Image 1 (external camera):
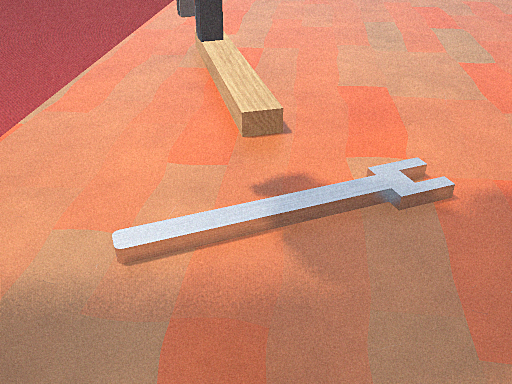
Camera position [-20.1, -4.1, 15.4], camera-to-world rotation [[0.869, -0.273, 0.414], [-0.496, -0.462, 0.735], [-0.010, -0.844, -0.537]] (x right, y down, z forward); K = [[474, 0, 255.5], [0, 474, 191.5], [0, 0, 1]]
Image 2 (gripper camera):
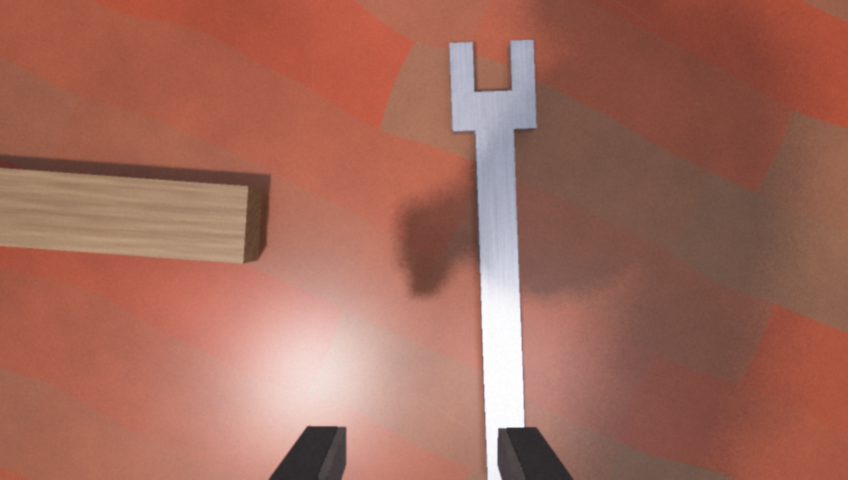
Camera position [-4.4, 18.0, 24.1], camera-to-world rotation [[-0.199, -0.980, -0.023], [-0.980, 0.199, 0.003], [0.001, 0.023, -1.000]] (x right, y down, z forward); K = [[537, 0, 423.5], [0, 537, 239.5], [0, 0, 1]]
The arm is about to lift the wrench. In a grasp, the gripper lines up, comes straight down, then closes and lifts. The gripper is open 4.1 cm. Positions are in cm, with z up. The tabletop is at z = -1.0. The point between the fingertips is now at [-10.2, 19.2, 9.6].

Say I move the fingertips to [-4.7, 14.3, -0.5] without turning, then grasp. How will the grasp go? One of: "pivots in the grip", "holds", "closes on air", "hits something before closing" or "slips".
holds

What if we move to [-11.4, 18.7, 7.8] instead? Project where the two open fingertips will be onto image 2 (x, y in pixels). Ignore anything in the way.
[380, 454] and [514, 454]

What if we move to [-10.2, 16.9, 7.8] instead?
[430, 406] and [564, 407]

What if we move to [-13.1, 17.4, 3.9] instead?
[428, 447] and [536, 448]

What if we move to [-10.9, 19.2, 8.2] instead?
[358, 448] and [495, 449]

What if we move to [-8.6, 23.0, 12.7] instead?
[136, 465] and [327, 466]

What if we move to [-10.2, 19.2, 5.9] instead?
[362, 401] and [482, 402]

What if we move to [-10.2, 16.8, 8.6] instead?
[432, 415] and [572, 415]
